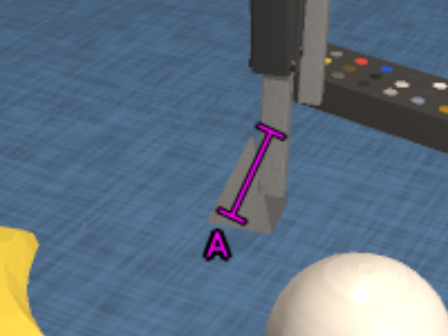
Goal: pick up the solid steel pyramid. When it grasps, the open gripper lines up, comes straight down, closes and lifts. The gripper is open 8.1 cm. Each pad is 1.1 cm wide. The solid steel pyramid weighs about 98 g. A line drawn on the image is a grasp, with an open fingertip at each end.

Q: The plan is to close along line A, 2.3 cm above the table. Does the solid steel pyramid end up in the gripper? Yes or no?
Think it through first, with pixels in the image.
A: Open fingertips: [231, 216] and [271, 131]
Way in: clear.
The fingers overlap it by 1.5 cm from their tips.
Width at the pads: 1.3 cm
Once gripped, the pads press on it about 20° from head-on.
Weight: about 98 g
Center of mass: [249, 192], 0.1 cm horizontally from the middle of where it's gripped
The pads can hold that.
Answer: Yes
